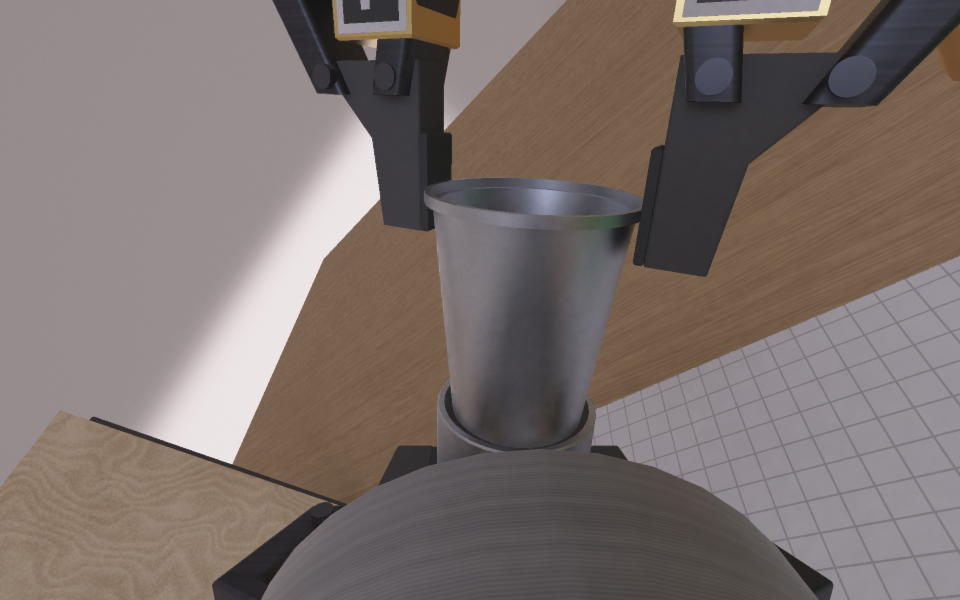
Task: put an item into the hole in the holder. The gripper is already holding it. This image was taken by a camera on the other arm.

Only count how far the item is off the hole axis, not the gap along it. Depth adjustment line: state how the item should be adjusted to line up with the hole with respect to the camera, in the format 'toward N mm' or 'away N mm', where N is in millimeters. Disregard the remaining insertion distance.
away 2.1 mm
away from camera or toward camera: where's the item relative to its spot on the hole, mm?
toward camera, 2.1 mm
